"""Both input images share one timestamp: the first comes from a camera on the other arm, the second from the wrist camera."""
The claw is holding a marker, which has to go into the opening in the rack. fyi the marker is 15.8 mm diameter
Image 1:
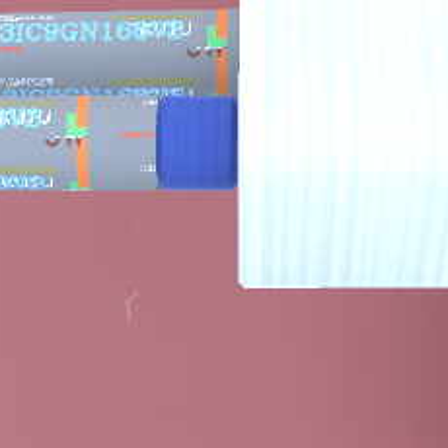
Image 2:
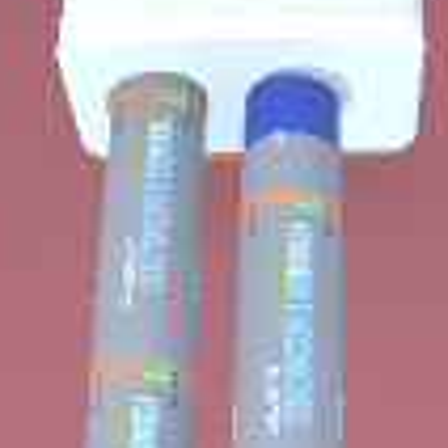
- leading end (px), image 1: (237, 143)
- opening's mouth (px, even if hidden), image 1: (239, 152)
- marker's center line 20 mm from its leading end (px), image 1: (121, 143)
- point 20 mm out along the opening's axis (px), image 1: (122, 154)
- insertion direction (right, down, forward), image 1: [1.00, 0.01, -0.07]
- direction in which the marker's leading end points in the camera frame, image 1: [1.00, 0.02, -0.08]
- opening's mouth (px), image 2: (302, 101)
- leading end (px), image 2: (292, 100)
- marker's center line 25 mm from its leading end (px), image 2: (290, 219)
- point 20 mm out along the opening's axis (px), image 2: (302, 194)
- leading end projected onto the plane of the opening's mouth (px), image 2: (292, 99)
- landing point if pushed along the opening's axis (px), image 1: (239, 143)
